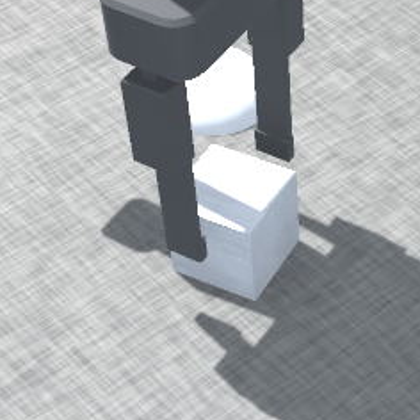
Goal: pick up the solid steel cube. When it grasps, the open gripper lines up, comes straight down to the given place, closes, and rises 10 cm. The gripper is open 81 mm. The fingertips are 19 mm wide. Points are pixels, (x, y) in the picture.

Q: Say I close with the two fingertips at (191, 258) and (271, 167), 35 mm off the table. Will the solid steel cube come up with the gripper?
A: Yes
